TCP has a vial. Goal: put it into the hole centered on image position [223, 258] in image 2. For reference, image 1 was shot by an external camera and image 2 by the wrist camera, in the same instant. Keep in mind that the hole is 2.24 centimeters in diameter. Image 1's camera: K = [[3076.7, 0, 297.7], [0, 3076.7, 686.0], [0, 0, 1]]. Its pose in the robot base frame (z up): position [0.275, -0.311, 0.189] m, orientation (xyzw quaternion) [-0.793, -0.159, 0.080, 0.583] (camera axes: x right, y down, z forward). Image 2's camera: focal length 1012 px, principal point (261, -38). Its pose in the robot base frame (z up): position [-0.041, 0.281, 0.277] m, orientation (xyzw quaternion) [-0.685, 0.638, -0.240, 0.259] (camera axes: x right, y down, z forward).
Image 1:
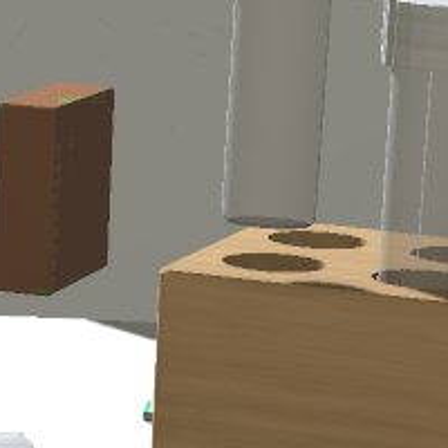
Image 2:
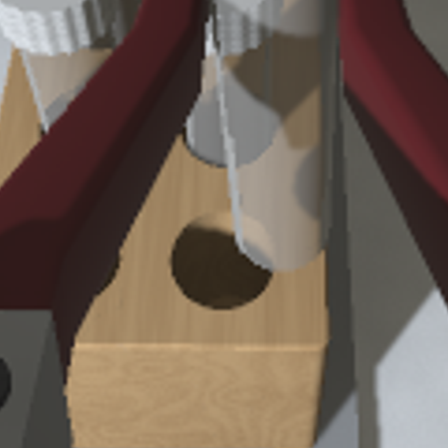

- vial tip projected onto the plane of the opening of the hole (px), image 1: (265, 272)
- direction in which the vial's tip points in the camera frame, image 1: [-0.07, 0.96, 0.28]
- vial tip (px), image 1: (268, 222)
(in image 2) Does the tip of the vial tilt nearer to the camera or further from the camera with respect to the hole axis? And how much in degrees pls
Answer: 0 degrees
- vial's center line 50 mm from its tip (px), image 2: (276, 90)
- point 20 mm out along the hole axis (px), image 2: (220, 213)
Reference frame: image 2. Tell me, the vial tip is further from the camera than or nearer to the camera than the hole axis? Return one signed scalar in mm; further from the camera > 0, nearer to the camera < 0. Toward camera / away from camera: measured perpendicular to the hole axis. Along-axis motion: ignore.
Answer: 1.4
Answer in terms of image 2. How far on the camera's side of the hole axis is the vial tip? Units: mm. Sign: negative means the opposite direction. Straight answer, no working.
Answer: -1.4
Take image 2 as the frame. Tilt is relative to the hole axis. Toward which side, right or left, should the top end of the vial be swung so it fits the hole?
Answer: right
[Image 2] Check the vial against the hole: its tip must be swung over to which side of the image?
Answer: Left
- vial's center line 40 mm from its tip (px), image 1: (281, 25)
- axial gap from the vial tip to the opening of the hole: 10.4 mm
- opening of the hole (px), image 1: (274, 262)
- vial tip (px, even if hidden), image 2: (281, 228)
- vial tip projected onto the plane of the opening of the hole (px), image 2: (281, 251)
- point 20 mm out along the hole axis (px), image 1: (279, 167)
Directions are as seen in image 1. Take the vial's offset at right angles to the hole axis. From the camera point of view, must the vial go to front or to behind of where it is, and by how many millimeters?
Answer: To behind, 12.3 mm
